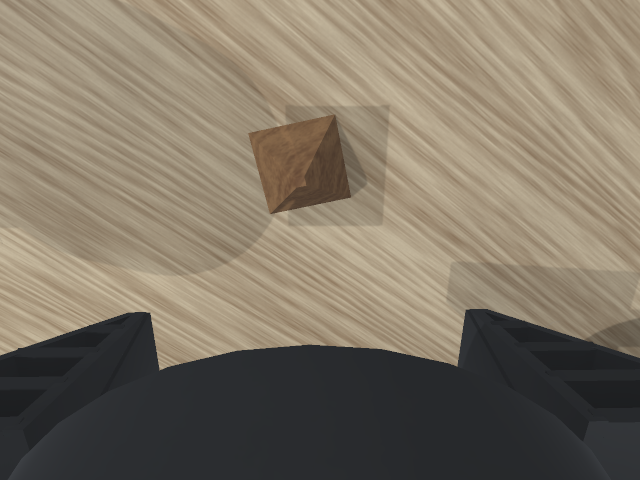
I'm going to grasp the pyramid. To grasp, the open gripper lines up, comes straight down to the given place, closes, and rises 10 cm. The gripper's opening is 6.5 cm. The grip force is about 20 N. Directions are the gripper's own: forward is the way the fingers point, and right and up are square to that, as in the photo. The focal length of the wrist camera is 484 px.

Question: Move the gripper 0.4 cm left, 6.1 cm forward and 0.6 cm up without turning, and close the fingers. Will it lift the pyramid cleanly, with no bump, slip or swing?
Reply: No

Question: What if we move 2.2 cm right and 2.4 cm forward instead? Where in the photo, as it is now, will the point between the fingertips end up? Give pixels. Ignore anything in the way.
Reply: [395, 283]

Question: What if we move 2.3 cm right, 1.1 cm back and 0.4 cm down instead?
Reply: [427, 389]

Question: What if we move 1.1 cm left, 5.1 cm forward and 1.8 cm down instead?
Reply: [274, 292]
